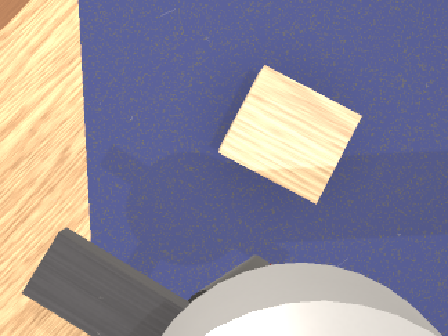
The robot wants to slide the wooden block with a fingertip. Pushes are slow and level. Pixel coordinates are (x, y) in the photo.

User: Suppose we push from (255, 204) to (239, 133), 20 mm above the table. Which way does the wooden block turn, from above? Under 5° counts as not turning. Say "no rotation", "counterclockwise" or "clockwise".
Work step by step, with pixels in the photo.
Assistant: In the photo, it goes mostly up.
The center of mass is at (285, 133).
The push's line passes left of the center of mass.
Pushing up, left of the center of mass, turns it clockwise.
Answer: clockwise
